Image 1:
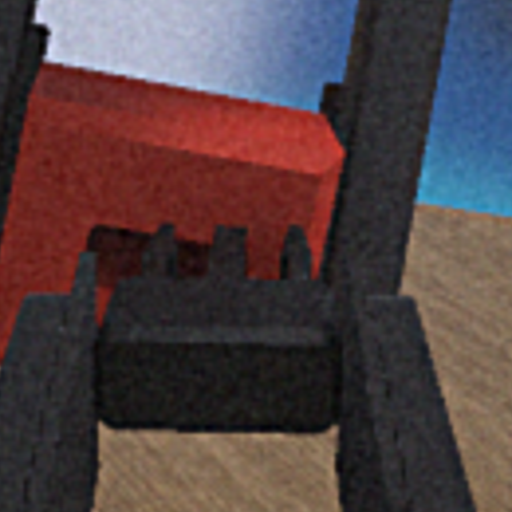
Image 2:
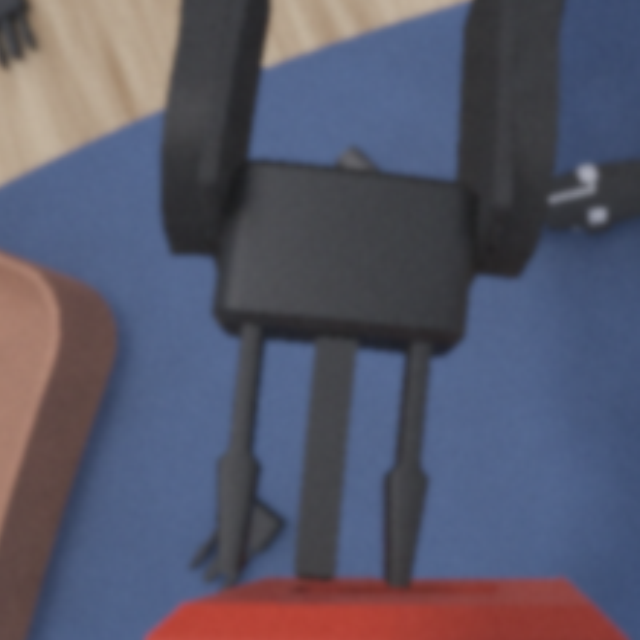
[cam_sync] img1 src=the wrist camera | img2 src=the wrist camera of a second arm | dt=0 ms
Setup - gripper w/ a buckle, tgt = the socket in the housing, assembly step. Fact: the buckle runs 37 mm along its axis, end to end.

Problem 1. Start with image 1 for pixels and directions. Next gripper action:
Tilt the buckle's back end 5° right, pivoting on its leading end. Turn it 11° clockwise, as seen from its back end. Shift the buckle 7.7 mm left and 1.3 mm away from the camera. Then guide it straight in.
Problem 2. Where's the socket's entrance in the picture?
(165,267)
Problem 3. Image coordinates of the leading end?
(230,253)
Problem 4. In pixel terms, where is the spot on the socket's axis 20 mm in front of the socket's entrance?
(167,335)
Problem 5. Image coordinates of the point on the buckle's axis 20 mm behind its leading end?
(224,317)
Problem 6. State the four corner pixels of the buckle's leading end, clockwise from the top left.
(158,222), (303,225), (302,283), (158,281)
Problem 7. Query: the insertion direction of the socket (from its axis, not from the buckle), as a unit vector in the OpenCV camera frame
[-0.09, -0.15, 0.98]
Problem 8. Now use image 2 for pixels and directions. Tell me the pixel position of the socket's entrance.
(394,589)
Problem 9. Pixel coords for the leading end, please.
(313,577)
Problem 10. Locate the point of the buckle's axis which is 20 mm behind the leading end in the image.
(334,355)
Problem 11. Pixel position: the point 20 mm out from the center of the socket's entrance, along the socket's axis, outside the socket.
(395,373)
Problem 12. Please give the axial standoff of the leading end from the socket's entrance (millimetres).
1.3 mm
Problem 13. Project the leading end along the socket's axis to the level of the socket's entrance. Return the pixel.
(314,592)
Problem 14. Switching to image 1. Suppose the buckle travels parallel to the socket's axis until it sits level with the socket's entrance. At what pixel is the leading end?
(230,249)
